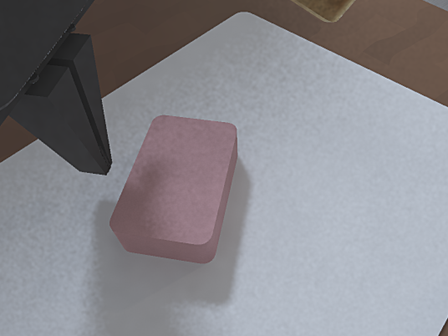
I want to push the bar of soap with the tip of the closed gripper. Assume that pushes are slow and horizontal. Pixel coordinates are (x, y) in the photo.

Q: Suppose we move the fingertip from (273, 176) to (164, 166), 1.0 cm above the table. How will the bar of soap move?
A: It slides, and turns counterclockwise by about 35° (seen from above).
